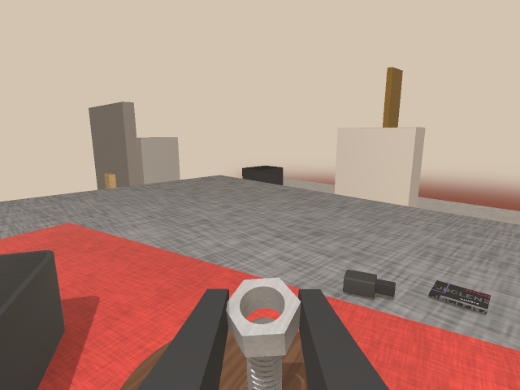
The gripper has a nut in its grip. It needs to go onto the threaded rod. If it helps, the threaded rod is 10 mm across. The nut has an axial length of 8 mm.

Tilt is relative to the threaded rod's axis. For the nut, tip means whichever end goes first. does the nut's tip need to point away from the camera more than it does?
no

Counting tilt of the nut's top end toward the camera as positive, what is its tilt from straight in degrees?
20°

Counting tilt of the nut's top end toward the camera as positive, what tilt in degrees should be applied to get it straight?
-20°

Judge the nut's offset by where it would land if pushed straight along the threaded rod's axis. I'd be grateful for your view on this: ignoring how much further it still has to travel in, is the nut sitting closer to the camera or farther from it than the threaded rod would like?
closer

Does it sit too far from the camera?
No.

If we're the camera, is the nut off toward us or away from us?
toward us

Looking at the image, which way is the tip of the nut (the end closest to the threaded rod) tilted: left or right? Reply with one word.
right

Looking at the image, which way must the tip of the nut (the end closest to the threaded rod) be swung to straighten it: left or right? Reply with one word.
left

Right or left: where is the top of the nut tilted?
left
